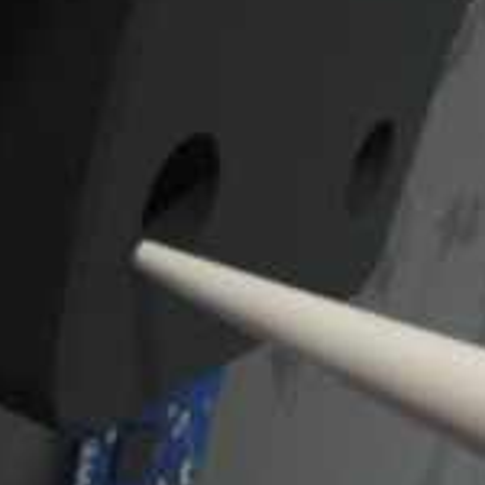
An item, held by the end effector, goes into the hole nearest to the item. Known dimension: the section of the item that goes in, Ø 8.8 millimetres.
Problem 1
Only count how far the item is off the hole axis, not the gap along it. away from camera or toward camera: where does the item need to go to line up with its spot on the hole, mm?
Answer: away from camera, 3.3 mm

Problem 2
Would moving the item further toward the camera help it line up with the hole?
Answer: No

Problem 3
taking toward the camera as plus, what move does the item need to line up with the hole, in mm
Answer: -3.3 mm

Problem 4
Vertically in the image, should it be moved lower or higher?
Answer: Higher

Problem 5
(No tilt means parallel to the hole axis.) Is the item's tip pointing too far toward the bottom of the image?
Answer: No

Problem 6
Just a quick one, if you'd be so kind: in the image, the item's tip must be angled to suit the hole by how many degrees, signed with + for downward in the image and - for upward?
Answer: +2°

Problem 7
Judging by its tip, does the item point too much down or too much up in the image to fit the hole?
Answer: up
